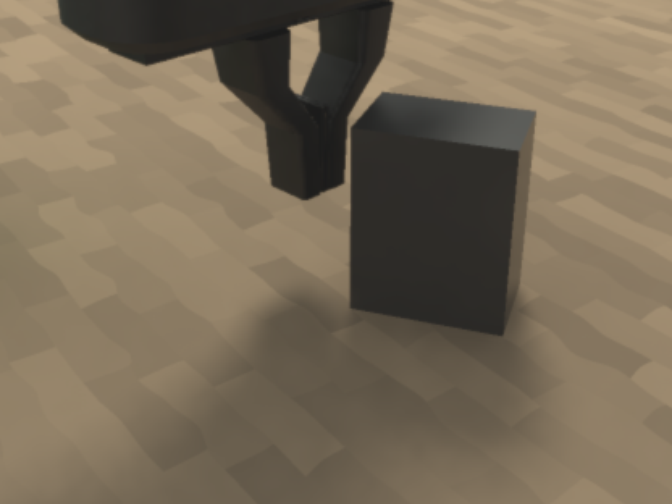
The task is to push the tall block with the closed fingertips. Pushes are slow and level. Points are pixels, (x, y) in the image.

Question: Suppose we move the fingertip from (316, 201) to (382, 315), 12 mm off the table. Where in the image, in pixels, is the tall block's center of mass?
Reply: (441, 211)

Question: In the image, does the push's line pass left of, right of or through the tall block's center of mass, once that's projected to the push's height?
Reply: Left of it

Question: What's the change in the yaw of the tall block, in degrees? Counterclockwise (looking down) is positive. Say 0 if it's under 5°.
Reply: 53
